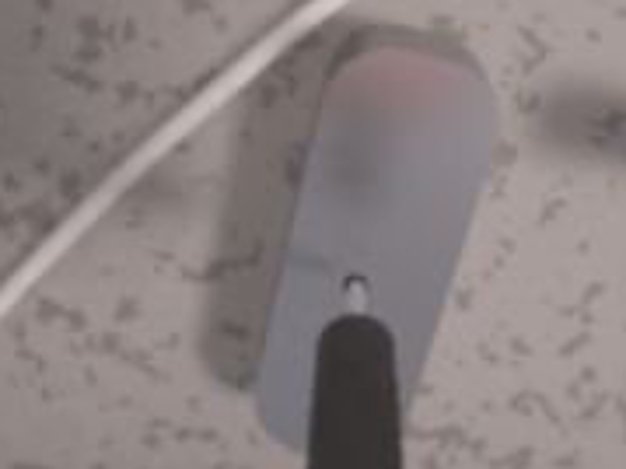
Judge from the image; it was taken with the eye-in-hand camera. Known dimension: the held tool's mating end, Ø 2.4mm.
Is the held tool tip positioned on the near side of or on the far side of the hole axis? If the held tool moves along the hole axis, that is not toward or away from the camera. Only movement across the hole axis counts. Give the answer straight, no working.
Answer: Near side

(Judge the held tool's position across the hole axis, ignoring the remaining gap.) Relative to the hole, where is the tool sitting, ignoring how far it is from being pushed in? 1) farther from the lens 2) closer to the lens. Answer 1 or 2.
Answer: 2

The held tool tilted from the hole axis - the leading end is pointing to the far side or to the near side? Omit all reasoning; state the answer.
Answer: Far side

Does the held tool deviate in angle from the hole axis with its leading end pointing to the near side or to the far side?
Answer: Far side

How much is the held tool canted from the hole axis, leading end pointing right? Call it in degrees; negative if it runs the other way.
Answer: 0
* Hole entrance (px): (354, 285)
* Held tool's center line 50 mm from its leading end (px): (355, 423)
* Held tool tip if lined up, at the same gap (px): (354, 296)
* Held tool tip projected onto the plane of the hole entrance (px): (356, 270)
